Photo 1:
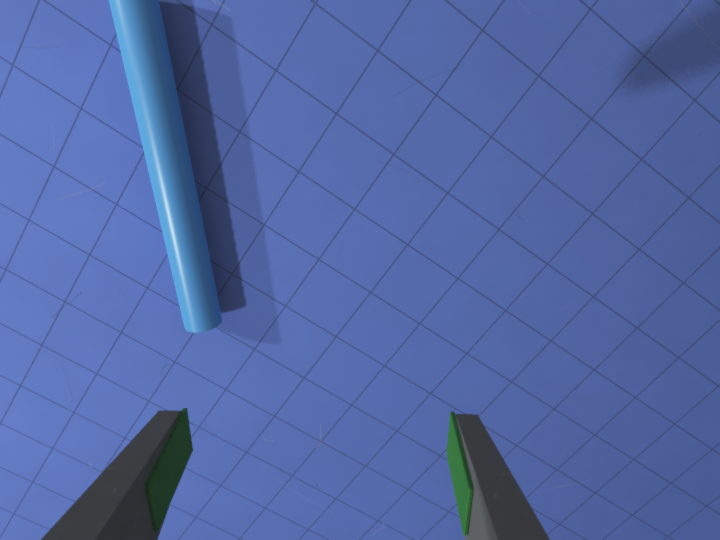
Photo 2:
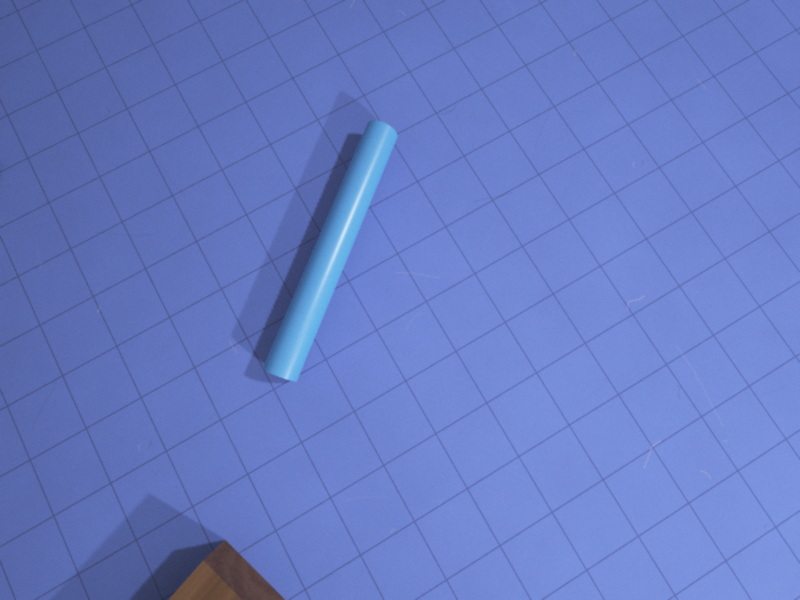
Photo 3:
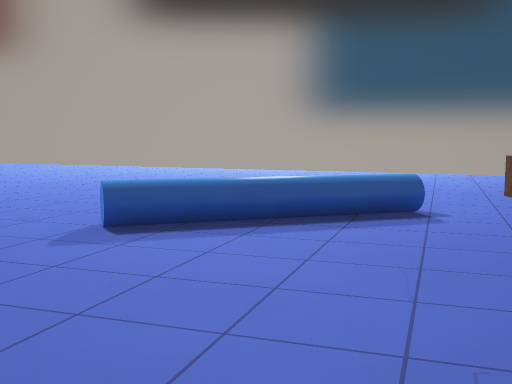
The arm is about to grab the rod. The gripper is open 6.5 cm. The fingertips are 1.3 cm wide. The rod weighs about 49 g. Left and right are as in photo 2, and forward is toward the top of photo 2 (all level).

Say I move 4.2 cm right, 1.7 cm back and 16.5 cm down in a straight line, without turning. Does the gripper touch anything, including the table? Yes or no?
Yes
